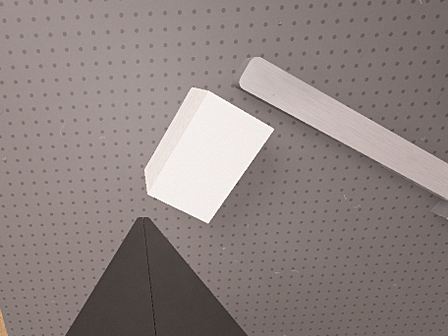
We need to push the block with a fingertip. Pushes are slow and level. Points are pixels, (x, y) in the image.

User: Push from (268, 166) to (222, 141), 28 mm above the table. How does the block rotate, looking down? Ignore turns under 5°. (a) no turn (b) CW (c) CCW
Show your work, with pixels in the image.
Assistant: In the image, it goes mostly left.
The center of mass is at (199, 152).
The push's line passes above the center of mass.
Pushing left, above the center of mass, turns it counterclockwise.
Answer: c
